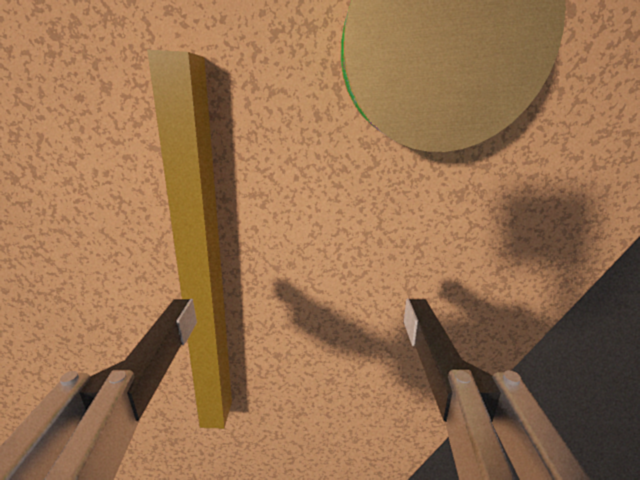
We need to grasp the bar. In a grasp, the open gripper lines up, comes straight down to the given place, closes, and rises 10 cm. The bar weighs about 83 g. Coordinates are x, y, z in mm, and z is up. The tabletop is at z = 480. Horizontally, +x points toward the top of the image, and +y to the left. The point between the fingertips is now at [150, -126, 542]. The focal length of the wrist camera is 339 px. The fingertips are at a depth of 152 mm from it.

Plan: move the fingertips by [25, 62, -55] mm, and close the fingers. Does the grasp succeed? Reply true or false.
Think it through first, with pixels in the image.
Open fingertips: [112, 216] and [277, 215]
Their height above the table: 7 mm
Way in: clear.
The fingers overlap it by 15 mm from their tips.
Width at the pads: 17 mm
Once gripped, the pads press on it head-on.
Weight: about 83 g
Center of mass: [201, 275], 36 mm horizontally from the middle of where it's gripped
The pads can hold that.
Answer: true

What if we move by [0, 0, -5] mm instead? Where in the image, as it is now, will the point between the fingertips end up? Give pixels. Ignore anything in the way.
[300, 304]

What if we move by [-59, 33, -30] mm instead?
[249, 363]

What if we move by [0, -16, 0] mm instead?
[334, 310]

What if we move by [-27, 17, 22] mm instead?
[258, 393]
